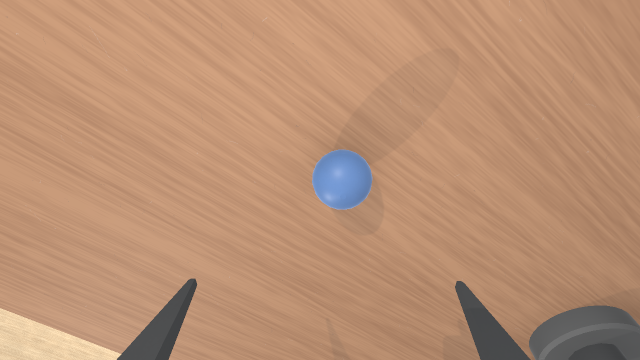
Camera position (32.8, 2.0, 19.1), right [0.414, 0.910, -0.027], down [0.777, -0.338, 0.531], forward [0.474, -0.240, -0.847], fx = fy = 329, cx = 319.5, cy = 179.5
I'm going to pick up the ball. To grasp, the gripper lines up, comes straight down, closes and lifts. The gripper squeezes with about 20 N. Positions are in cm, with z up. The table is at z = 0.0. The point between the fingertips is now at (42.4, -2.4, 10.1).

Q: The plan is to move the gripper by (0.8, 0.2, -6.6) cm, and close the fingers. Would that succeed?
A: No.

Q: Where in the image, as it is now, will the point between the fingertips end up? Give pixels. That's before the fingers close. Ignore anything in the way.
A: (334, 199)

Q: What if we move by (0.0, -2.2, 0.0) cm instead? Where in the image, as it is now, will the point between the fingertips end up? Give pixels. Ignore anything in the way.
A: (277, 296)

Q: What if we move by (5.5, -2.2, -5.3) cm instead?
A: (329, 280)
